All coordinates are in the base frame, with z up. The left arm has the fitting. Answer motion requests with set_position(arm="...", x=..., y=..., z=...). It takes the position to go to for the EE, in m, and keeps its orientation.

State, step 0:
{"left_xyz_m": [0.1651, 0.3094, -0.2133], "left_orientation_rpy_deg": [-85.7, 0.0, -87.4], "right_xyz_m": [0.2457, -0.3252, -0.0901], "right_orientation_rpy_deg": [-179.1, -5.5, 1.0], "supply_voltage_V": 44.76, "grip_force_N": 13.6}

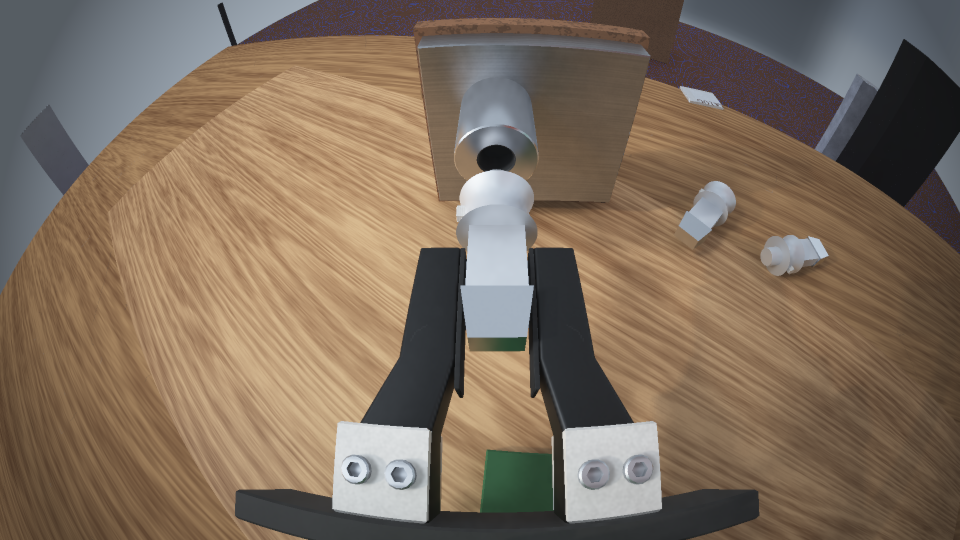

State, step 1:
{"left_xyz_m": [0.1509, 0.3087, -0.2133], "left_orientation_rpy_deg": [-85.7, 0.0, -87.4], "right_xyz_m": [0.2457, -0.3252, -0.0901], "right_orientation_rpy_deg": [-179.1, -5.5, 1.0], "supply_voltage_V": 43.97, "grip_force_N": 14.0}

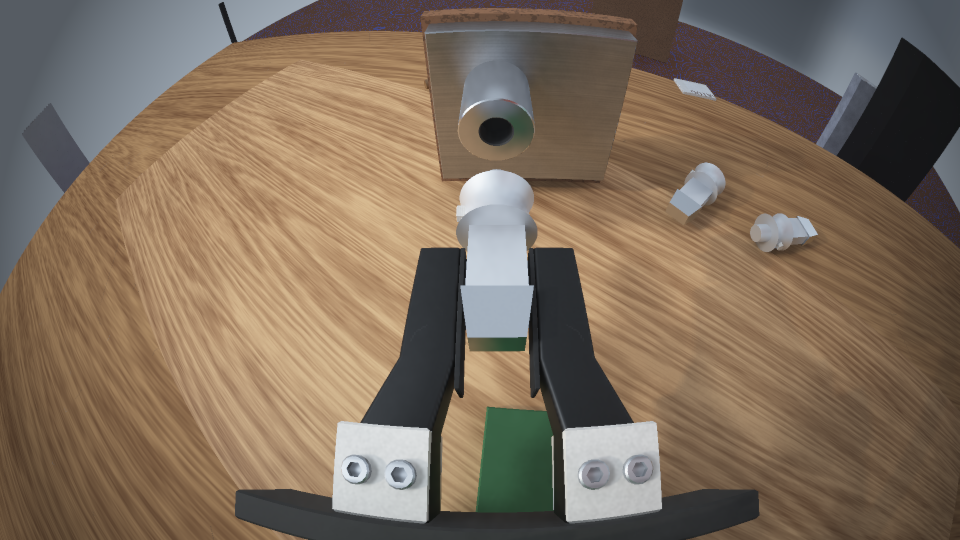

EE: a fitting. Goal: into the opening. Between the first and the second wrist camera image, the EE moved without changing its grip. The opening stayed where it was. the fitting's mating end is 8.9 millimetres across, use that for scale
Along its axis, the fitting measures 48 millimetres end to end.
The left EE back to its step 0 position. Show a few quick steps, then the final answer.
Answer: Now at [0.1509, 0.3087, -0.2133]
Move by [0.0142, 0.0007, 0.0000]
x: 0.1509 + 0.0142 = 0.1651
y: 0.3087 + 0.0007 = 0.3094
z: -0.2133 + 0.0000 = -0.2133
Answer: set_position(arm="left", x=0.1651, y=0.3094, z=-0.2133)
